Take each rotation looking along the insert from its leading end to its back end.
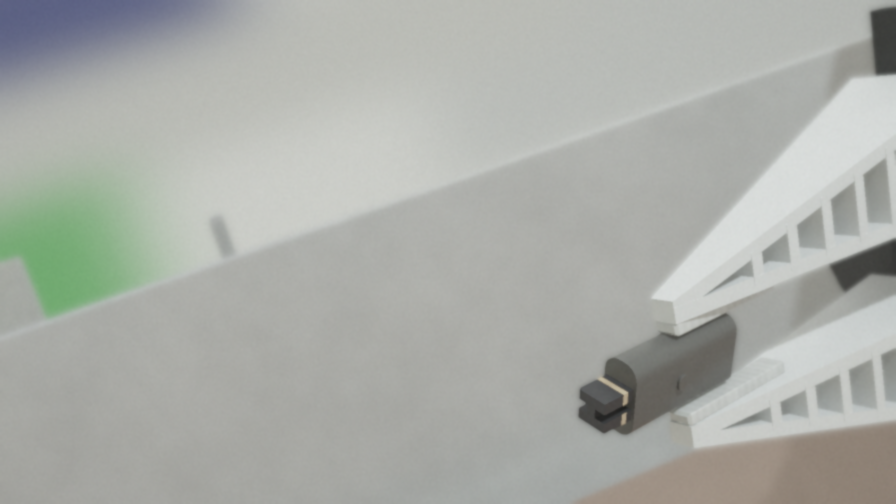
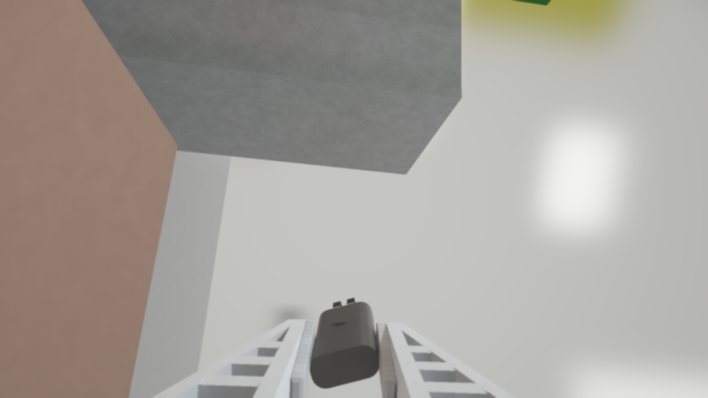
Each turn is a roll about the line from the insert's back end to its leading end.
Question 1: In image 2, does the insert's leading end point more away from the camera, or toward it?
Away
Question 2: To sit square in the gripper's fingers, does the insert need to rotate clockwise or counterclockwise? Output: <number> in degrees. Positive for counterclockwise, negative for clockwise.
+17
